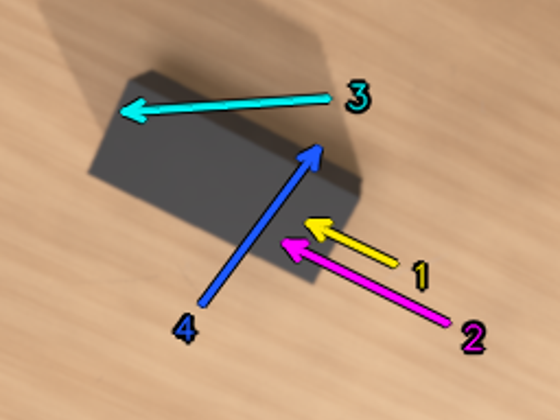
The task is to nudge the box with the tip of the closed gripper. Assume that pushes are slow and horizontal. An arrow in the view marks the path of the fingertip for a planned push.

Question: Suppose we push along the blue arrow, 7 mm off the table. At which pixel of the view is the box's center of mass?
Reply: [232, 176]

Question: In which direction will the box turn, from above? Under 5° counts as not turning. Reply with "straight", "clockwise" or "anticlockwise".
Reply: anticlockwise
